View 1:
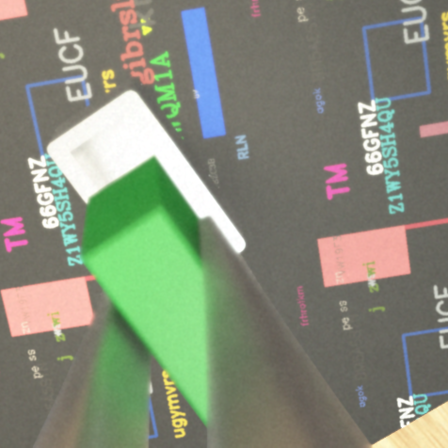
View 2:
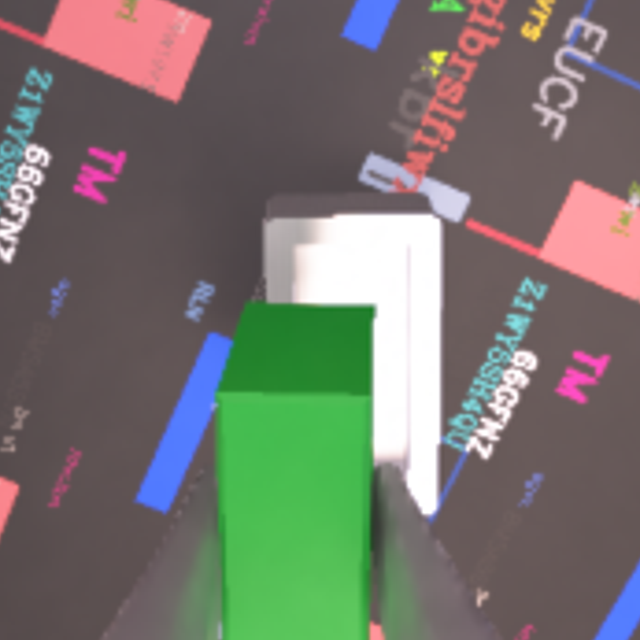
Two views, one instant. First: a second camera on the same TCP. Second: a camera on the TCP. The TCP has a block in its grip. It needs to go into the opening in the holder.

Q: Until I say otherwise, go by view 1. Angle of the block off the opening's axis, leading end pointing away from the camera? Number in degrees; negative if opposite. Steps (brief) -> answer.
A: If it were straight, the block would be seen about 24° from end-on
It's seen about 22° from end-on
Its back end leans 24 - 22 = 2° toward the camera, so its leading end points away from the camera
Answer: 2
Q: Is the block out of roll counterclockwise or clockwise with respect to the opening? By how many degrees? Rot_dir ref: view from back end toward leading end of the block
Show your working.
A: Across its leading end, its midline runs from [146, 268] to [205, 229]
Matched to the opening, that would run from [146, 268] to [204, 229]
So it's rolled about 1° clockwise
Answer: 1° clockwise
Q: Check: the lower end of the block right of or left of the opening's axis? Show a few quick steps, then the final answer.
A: Leading end at [175, 249], opening at [147, 197]
Gap along the axis ≈ 25.7 mm
Pushed straight in, it lands at [175, 191]
Its miss has a component of 28.3 px right
Scale that way ≈ 5.37 px/mm
Offset = 28.3 / 5.37 = 5.3 mm
Answer: right
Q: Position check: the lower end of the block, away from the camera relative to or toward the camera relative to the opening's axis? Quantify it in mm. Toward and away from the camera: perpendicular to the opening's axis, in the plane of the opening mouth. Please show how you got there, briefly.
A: View 1: leading end at [175, 249], opening at [147, 197]
View 2: leading end at [311, 445], opening at [353, 372]
Let g be the gap along the axis, d the offset away from view 1's camera, and s the offset to the right in view 1
s ≈ 5.3 mm
In view 1 it looks 7.6 mm out along the axis: 0.36 g + 0.93 d - 0.04 s = 7.6
In view 2 it looks 6.8 mm out along the axis: 0.35 g - 0.69 d - 0.64 s = 6.8
Solving: g = 25.9 mm, d = -1.6 mm
Answer: 1.6 mm toward
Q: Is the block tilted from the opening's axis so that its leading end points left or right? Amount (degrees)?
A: 3° left
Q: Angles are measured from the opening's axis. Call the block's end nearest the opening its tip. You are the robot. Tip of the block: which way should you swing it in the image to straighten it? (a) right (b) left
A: a
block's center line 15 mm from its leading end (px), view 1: [181, 289]
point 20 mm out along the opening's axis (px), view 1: [143, 241]
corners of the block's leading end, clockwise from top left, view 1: [93, 196], [153, 157], [254, 299], [196, 336]
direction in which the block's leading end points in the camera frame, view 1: [-0.05, -0.20, 0.98]
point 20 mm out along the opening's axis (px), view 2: [360, 440]
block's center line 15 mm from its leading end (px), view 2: [301, 511]
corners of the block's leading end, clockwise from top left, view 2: [253, 306], [370, 308], [365, 574], [256, 571]
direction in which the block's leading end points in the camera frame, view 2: [0.07, -0.25, 0.97]
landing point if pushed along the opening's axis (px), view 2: [309, 357]
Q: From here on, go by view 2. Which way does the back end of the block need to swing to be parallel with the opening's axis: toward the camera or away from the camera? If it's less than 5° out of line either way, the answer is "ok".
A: ok
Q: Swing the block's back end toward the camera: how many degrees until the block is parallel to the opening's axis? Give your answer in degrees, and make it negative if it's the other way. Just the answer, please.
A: 0
